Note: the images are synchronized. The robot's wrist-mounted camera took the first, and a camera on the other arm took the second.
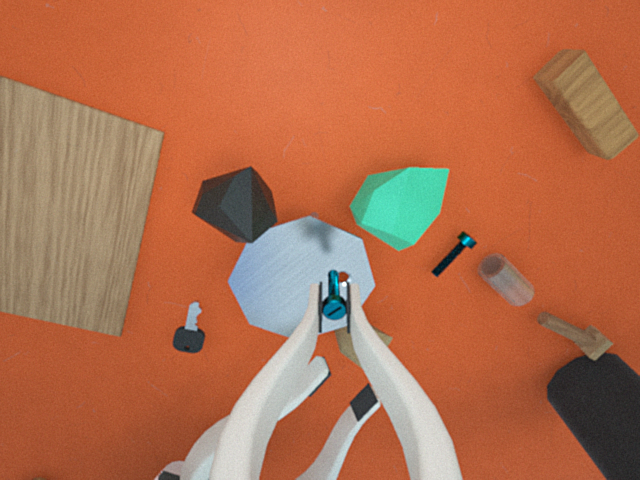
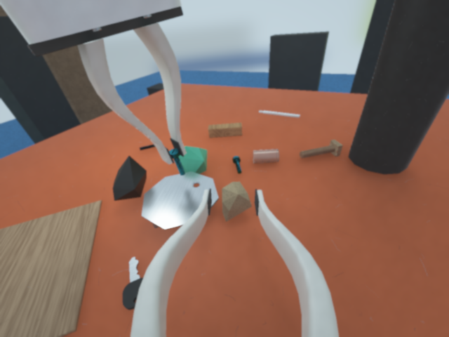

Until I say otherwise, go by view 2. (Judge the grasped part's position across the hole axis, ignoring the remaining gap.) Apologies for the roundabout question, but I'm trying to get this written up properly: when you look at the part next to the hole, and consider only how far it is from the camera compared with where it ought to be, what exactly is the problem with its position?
It's too far from the camera

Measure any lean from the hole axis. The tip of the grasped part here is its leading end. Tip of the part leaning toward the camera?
No

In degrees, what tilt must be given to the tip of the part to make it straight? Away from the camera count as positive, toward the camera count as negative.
-2.2°

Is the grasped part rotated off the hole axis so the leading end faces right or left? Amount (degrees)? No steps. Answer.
5.6° right
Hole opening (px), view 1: [342, 278]
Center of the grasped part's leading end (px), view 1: [333, 273]
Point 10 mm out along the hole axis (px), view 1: [345, 288]
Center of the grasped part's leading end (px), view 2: [182, 174]
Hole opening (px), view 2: [196, 184]
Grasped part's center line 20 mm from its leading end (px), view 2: [177, 160]
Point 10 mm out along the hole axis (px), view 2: [194, 177]
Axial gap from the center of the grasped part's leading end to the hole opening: 1.34 cm
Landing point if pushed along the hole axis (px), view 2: [185, 182]
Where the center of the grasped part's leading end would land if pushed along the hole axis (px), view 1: [330, 261]

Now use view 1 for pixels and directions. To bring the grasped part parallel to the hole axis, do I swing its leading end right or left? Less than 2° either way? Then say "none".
Left

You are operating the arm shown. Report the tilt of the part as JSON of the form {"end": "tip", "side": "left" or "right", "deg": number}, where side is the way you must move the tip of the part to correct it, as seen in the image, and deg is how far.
{"end": "tip", "side": "left", "deg": 5.8}
